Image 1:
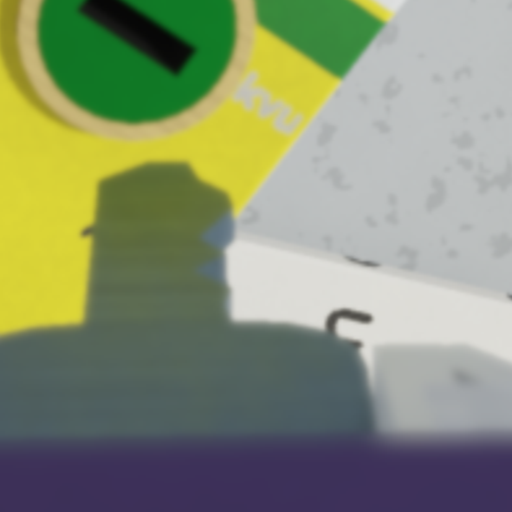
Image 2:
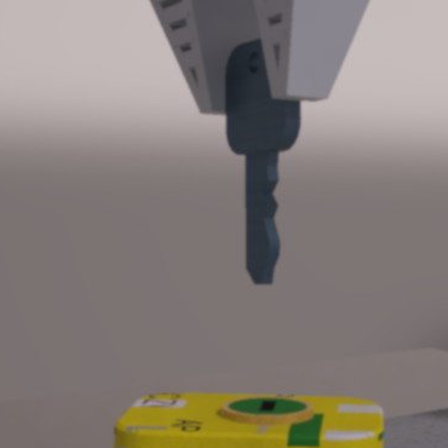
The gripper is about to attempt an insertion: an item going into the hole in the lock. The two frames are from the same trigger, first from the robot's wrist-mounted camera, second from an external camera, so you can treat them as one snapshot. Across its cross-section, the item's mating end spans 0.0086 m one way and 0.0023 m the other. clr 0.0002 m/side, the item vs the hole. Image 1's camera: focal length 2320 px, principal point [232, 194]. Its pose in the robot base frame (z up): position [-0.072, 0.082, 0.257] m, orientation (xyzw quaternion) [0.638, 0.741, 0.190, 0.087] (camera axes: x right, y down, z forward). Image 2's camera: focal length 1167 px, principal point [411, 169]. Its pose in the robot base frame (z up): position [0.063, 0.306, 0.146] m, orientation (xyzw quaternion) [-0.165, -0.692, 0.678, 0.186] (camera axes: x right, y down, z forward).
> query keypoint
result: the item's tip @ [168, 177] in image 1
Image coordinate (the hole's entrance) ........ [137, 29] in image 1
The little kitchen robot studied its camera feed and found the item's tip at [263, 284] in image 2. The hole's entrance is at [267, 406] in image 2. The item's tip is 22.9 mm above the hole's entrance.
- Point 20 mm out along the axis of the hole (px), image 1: [161, 132]
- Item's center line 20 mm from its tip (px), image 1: [163, 313]
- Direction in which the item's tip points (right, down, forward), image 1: [-0.01, -0.38, 0.92]
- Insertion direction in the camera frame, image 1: [-0.11, -0.39, 0.91]
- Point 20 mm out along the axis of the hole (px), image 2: [271, 299]
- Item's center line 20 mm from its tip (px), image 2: [262, 177]
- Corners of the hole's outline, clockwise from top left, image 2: [262, 400], [276, 401], [272, 411], [258, 411]
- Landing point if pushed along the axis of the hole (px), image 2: [259, 407]
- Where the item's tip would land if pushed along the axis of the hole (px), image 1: [140, 54]
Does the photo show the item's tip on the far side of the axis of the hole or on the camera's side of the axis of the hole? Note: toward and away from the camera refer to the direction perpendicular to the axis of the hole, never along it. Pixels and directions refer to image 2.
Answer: Camera's side
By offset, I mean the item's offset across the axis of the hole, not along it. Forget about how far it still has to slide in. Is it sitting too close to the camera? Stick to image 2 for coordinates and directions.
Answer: Yes
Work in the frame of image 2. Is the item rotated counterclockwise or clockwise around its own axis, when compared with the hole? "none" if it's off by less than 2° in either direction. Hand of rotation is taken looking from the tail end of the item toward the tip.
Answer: Counterclockwise
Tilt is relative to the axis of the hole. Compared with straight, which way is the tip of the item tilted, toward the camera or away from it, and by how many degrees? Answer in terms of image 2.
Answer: Toward the camera, 5.3°
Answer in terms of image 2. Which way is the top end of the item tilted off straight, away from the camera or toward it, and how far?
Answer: Away from the camera, 5.3 degrees
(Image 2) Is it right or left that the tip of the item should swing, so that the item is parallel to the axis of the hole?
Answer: Left
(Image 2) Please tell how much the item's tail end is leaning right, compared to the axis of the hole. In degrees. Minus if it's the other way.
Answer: -2.3
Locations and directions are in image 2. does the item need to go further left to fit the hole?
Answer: no
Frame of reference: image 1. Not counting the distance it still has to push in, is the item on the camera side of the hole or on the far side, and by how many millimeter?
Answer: On the far side, 1.9 mm.
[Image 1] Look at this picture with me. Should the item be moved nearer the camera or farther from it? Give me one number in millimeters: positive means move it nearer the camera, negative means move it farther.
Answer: +1.9 mm
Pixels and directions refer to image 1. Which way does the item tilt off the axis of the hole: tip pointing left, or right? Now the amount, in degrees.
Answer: 5.5° right
